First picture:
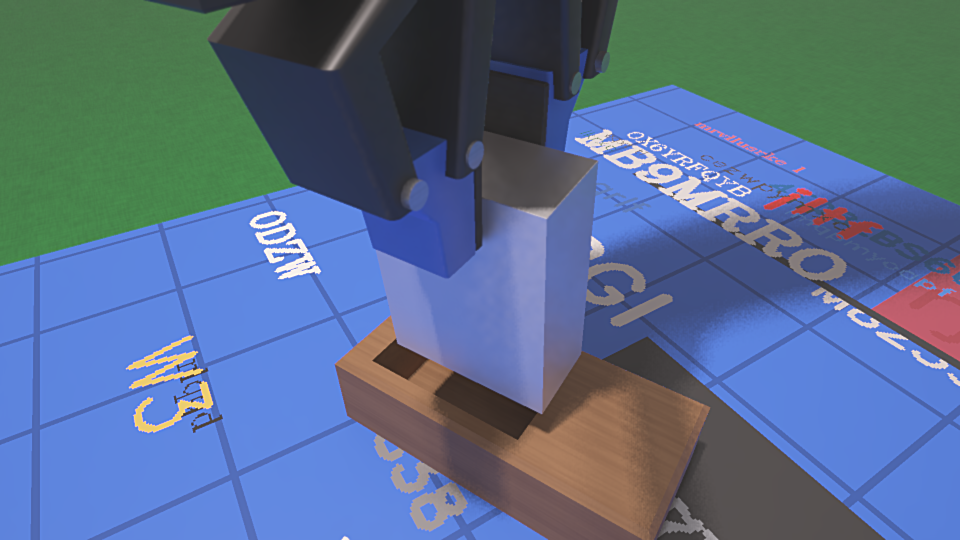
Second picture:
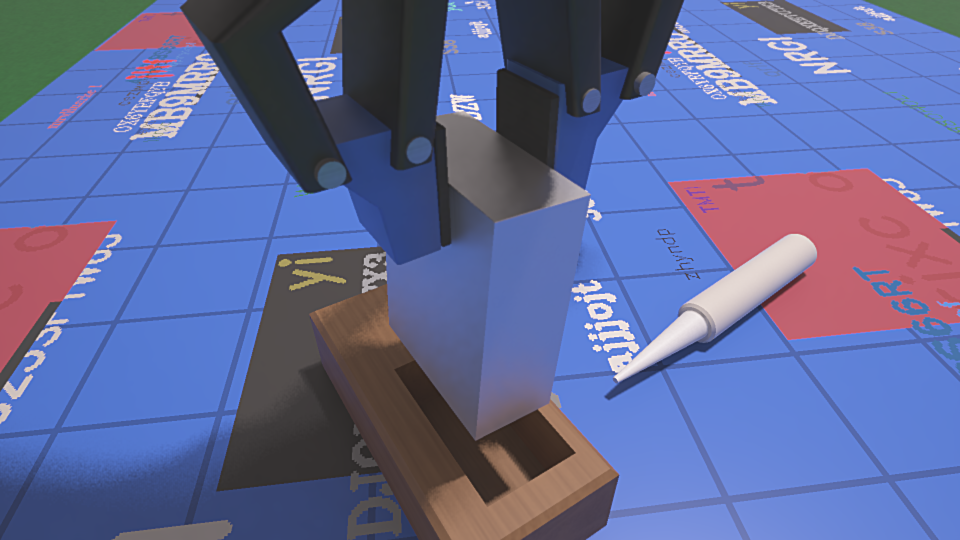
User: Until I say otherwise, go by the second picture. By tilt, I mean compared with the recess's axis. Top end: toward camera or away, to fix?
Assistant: toward

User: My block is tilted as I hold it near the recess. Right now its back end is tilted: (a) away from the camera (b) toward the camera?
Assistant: a

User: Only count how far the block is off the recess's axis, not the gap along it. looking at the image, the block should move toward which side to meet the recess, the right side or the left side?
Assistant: the right side

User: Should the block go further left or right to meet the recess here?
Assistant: right

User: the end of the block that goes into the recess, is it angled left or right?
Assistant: left

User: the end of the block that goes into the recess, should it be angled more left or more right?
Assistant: right

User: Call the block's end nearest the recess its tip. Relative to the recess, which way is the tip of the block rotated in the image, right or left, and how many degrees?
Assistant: Left, 4 degrees

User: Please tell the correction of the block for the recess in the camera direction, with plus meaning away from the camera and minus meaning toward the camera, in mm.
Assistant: -6.2 mm

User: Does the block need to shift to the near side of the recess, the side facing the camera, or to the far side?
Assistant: near
